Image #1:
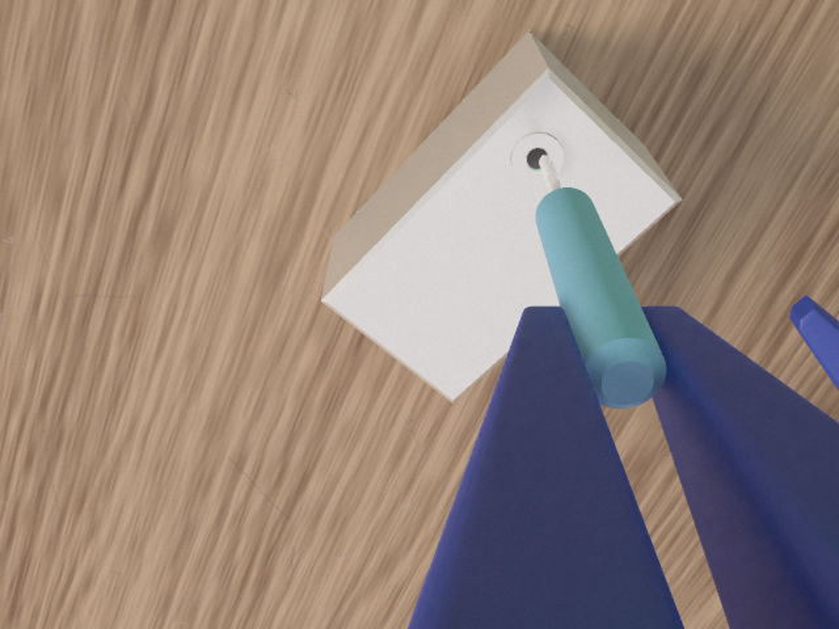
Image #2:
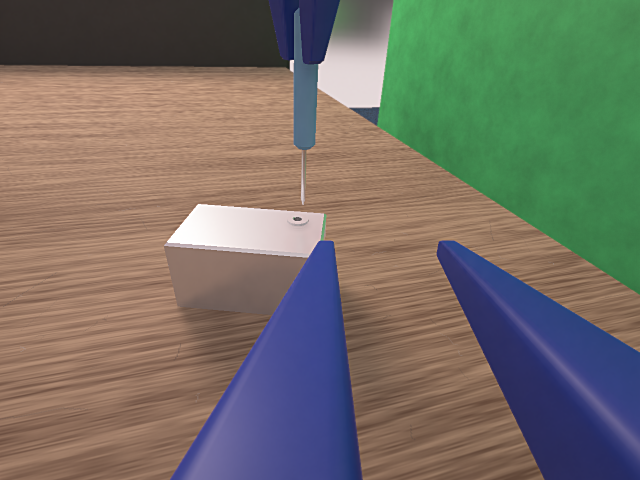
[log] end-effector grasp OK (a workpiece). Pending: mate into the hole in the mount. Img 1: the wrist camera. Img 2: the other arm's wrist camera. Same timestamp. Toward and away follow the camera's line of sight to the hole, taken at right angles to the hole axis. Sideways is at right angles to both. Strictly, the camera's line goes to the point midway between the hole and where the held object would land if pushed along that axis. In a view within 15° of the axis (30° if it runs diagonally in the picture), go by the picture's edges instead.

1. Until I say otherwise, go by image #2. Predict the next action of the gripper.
Move the workpiece 2.6 mm left and 1.8 mm to the near side. Then guide it straight in.
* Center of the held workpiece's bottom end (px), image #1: (542, 155)
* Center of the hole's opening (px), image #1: (537, 159)
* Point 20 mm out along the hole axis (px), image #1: (549, 193)
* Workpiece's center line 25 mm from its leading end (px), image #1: (559, 201)
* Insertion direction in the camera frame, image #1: [0.00, -0.48, 0.88]
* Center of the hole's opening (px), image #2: (297, 218)
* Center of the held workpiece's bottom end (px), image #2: (302, 204)
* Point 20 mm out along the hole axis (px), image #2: (298, 182)
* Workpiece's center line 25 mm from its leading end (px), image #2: (304, 157)
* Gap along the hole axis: 7.1 mm
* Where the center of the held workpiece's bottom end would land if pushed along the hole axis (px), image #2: (302, 217)
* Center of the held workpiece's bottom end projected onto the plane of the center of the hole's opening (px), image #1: (538, 144)
